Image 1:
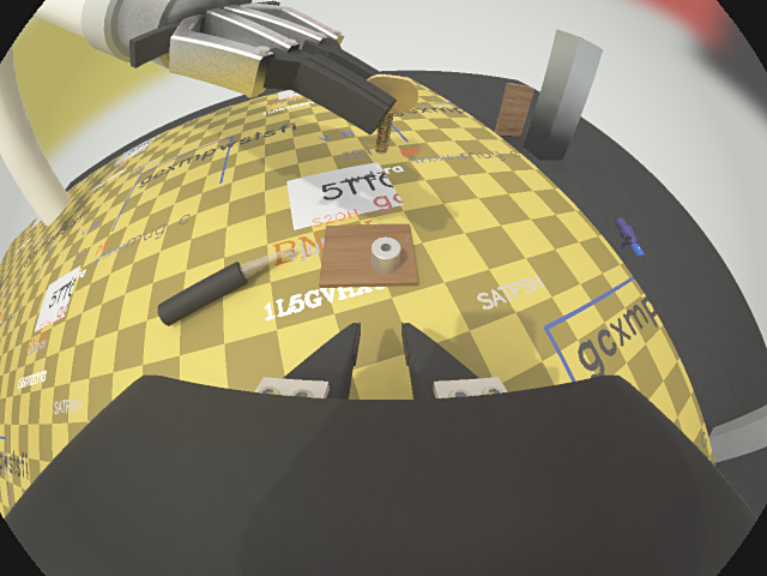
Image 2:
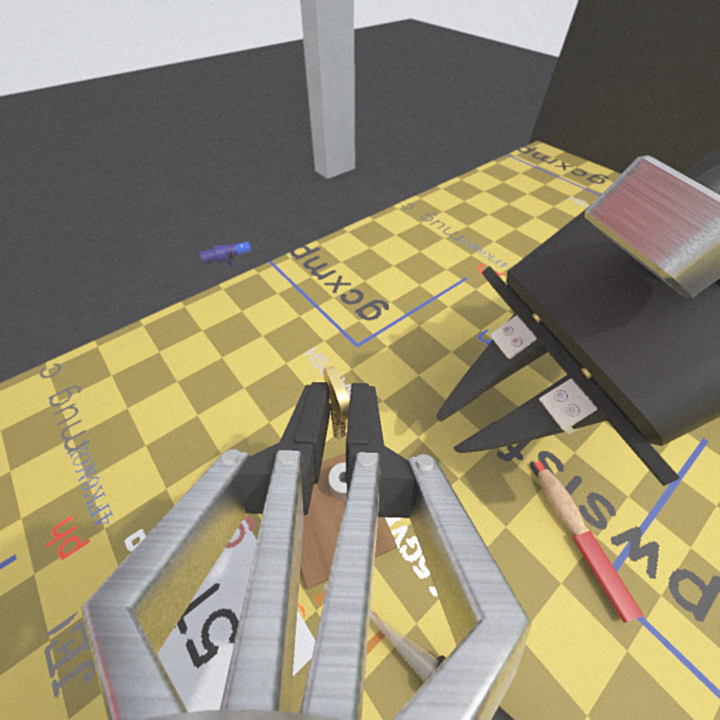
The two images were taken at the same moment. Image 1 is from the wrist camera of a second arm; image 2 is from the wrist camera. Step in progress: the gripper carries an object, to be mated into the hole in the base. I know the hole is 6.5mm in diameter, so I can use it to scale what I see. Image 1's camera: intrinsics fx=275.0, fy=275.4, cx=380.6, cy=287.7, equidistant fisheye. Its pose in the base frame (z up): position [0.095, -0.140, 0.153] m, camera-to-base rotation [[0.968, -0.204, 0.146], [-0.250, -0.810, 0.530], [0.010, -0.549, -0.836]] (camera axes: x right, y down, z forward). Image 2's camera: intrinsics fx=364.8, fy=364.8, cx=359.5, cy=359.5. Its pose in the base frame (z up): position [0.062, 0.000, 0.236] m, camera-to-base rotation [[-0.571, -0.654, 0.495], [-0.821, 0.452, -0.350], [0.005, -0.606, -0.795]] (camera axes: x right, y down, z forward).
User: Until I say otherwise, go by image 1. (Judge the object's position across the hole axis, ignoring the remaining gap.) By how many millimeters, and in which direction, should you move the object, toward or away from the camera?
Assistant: 1 mm toward the camera

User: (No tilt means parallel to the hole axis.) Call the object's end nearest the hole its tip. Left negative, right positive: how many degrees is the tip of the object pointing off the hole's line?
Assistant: -7°

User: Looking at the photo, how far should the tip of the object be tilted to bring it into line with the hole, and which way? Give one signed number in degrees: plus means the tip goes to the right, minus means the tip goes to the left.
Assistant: 7°

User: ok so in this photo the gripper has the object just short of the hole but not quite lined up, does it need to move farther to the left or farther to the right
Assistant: farther to the right
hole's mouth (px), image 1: (386, 247)
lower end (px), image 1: (381, 150)
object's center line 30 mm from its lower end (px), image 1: (390, 88)
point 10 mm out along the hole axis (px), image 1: (386, 235)
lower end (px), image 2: (339, 433)
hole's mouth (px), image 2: (344, 477)
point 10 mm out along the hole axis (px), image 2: (343, 470)
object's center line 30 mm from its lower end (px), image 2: (336, 388)
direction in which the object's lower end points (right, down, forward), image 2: [0.00, 0.70, 0.72]
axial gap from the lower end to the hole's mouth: 63 mm
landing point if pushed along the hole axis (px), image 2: (343, 483)
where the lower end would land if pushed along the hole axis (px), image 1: (379, 245)

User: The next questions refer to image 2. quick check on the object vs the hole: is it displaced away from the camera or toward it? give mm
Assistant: toward the camera, 4 mm

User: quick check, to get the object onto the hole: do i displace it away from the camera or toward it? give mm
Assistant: away from the camera, 4 mm
